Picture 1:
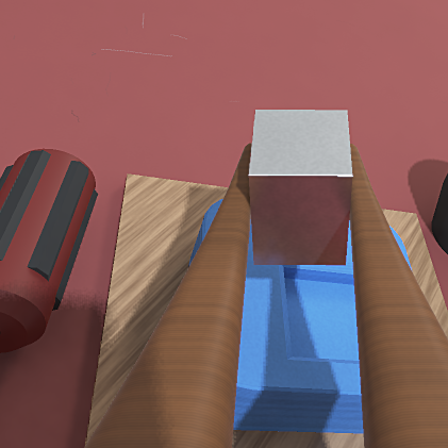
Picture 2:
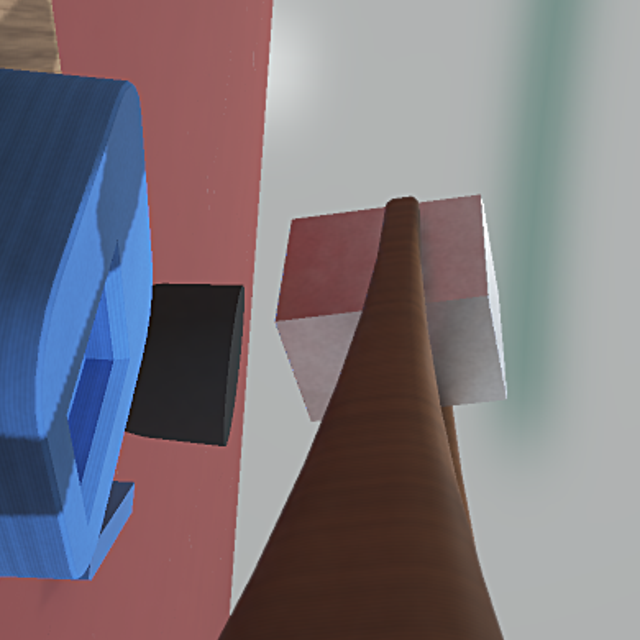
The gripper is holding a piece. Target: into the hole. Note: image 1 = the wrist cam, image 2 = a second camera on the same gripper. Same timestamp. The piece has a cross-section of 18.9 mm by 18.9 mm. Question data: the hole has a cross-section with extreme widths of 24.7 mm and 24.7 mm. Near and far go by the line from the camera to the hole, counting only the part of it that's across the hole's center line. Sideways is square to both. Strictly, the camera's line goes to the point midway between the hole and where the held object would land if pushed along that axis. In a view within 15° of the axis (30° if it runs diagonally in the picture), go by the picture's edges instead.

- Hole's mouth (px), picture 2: (102, 382)
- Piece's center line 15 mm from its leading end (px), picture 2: (412, 305)
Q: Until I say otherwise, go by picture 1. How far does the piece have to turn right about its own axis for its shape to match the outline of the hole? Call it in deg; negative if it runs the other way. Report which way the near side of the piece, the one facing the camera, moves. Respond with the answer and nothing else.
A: +6
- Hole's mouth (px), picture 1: (337, 308)
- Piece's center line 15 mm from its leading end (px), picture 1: (300, 180)
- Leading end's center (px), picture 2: (301, 318)
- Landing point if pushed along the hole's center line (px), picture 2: (90, 303)
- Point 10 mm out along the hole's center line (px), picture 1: (351, 283)
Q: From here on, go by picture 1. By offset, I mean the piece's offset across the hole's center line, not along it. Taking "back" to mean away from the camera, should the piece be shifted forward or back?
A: back
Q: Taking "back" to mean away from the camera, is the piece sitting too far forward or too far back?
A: too far forward
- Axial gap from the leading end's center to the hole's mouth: 27.1 mm
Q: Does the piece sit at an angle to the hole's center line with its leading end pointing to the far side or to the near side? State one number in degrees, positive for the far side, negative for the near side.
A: +8
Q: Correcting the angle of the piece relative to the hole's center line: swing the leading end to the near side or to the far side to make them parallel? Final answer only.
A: Near side
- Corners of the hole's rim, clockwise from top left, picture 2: (115, 259), (126, 361), (90, 506), (72, 409)
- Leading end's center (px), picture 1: (300, 229)
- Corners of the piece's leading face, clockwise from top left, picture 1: (259, 196), (341, 197), (345, 265), (253, 265)
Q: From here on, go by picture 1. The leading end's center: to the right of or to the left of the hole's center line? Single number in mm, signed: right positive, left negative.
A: -15.9
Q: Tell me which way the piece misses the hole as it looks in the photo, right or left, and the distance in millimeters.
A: Left, 15.9 millimeters
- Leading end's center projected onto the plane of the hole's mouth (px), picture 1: (266, 303)
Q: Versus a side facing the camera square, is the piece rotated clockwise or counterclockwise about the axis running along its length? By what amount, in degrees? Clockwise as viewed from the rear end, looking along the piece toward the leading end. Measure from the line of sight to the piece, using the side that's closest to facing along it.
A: 0°
